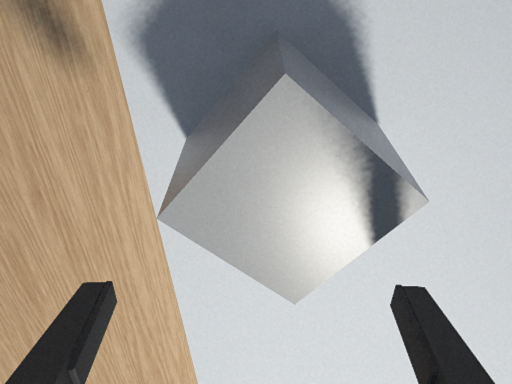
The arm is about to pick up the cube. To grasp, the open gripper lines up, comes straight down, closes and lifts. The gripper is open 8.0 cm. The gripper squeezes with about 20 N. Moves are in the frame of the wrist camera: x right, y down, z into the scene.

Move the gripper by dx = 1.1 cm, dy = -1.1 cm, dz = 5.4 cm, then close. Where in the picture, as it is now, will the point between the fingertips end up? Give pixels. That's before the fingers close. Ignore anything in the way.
(280, 234)

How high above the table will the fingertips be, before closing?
1.6 cm

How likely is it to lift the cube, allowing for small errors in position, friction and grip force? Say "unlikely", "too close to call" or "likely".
unlikely

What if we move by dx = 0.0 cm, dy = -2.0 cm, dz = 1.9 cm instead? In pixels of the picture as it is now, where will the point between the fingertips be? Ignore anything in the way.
(254, 220)

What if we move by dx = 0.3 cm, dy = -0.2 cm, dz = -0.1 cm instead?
(264, 286)

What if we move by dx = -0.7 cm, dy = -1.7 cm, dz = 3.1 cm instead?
(234, 224)

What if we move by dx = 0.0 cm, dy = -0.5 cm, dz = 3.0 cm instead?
(254, 256)

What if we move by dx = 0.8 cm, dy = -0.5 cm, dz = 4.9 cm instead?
(274, 251)

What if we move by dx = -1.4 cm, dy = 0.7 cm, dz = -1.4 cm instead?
(196, 333)
